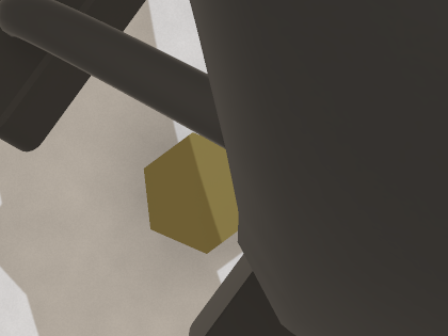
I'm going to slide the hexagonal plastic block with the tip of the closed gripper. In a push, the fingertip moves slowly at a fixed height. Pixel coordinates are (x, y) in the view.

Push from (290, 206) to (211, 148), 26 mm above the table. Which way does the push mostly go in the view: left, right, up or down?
left

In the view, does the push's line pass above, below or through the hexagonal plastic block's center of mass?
Above it

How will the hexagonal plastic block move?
It slides, and turns counterclockwise by about 40° (seen from above).
